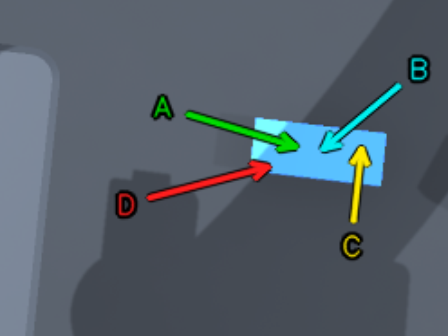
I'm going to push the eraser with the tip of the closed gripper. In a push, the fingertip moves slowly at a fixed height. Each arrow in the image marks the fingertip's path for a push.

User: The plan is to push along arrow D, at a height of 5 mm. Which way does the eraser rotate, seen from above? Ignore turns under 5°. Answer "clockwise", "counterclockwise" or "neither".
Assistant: neither
